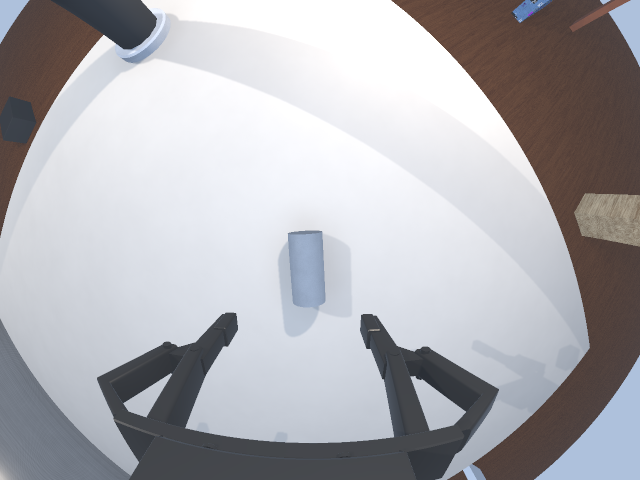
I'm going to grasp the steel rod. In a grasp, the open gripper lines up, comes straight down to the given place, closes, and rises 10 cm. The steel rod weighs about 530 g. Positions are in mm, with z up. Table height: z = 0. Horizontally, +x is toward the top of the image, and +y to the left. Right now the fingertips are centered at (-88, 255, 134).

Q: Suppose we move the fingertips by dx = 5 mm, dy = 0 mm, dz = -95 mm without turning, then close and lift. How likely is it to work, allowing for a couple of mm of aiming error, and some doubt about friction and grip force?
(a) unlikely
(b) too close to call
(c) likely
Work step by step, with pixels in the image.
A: Open fingertips: (265, 274) and (344, 274)
Their height above the table: 39 mm
Way in: clear.
Between the pads: nothing. They close 4 mm short of it.
Answer: a
